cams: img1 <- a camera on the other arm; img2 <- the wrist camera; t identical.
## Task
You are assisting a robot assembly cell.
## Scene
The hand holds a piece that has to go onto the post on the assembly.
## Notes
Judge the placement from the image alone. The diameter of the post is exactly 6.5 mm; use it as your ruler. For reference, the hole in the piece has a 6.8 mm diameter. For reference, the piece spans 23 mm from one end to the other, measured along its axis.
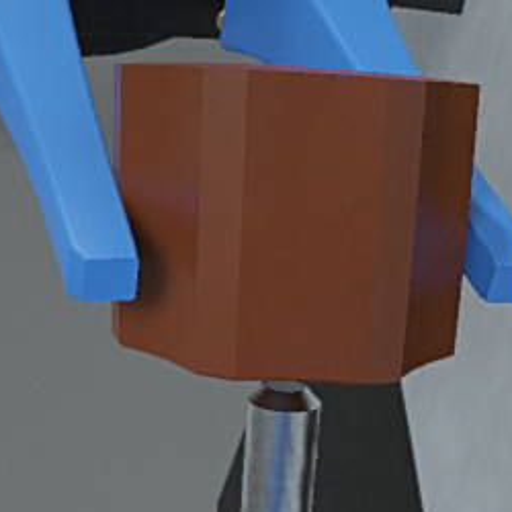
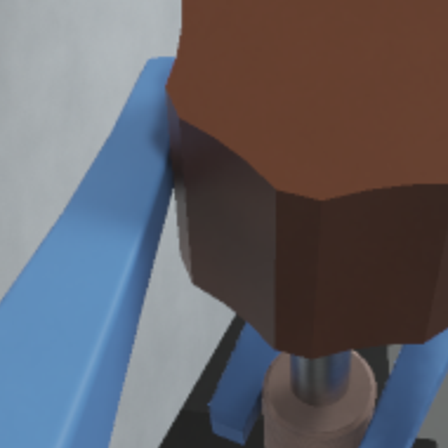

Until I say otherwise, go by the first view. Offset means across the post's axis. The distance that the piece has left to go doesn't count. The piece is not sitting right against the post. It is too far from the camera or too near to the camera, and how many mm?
Too near to the camera, by 2 mm.
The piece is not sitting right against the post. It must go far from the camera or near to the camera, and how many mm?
Far from the camera, by 2 mm.
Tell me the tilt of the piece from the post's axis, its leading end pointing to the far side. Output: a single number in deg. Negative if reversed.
1
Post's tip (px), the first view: [285, 385]
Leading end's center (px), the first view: [283, 334]
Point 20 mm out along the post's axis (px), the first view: [300, 159]
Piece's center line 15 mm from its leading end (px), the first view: [293, 160]
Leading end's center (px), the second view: [338, 223]
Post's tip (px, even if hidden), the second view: [324, 267]
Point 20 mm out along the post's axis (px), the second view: [330, 130]
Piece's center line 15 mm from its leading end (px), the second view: [346, 115]
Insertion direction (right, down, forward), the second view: [0.00, 0.70, 0.71]
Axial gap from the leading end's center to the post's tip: 5 mm
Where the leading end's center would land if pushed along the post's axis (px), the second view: [336, 254]
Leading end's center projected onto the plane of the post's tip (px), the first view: [279, 391]
